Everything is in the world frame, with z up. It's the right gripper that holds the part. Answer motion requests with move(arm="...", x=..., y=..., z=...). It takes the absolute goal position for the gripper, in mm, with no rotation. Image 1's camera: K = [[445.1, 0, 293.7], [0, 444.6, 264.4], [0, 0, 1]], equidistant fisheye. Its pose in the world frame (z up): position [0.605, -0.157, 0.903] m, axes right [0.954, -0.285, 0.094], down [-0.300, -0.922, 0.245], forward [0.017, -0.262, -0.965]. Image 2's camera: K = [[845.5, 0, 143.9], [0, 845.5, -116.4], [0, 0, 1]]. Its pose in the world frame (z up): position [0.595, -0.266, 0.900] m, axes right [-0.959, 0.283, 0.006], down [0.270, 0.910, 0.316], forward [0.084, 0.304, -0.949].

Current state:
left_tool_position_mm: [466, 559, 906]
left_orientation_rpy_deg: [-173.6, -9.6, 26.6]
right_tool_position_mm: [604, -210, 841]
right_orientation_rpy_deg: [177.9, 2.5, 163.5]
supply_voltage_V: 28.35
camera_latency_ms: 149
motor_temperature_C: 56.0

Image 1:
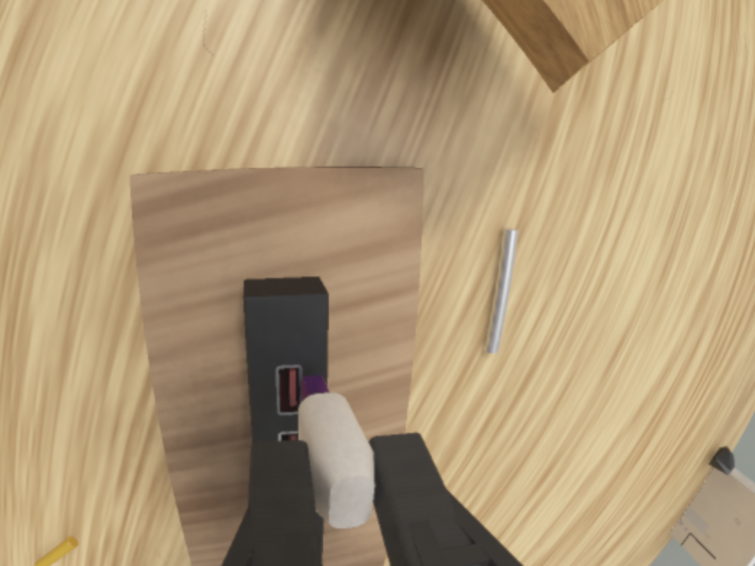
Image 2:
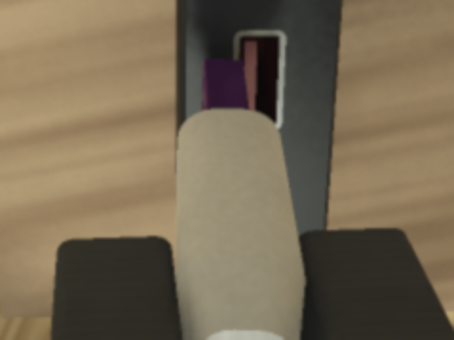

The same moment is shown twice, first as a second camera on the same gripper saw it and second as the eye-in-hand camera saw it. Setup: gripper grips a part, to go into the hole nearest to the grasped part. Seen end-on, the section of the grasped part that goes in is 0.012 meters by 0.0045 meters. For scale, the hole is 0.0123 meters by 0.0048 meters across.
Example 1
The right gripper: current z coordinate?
841 mm
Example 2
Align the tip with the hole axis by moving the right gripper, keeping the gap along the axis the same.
move(arm="right", x=599, y=-209, z=841)
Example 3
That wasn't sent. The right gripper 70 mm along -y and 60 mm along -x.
move(arm="right", x=544, y=-280, z=841)
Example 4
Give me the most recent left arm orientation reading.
[-173.6, -9.6, 26.6]
